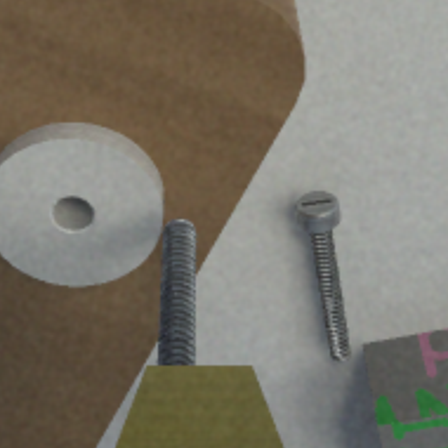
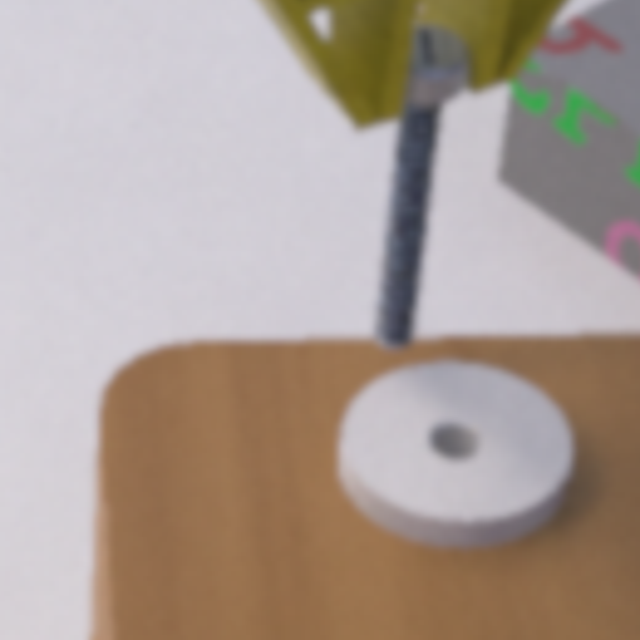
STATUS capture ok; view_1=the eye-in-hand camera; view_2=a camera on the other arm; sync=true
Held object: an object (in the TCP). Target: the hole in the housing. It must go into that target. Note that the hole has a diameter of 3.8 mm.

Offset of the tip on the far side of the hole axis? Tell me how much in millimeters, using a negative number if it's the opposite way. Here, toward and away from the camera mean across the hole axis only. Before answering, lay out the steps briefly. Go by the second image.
The second image: tip at (393,337), hole at (456,440)
The first image: tip at (179,230), hole at (72,215)
Let g be the gap along the axis, d the offset away from the second image's camera, and s the offset to the right in the second image
s ≈ -5.4 mm
In the second image it looks 6.9 mm out along the axis: 0.73 g + 0.69 d + 0.01 s = 6.9
In the first image it looks 9.6 mm across the axis (right is positive): 0.91 d - 0.42 s = 9.6
Solving: g = 1.9 mm, d = 8.1 mm
So: 8.1
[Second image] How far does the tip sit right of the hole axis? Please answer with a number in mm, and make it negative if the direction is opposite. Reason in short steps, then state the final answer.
Tip at (393,337), hole at (456,440)
Gap along the axis ≈ 1.9 mm
Pushed straight in, it lands at (391,356)
Its miss has a component of 75.2 px left
Scale that way ≈ 13.94 px/mm
Offset = 75.2 / 13.94 = 5.4 mm
So: -5.4
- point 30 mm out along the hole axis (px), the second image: (502,111)
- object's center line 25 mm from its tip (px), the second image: (425,65)
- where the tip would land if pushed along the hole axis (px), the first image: (180,217)
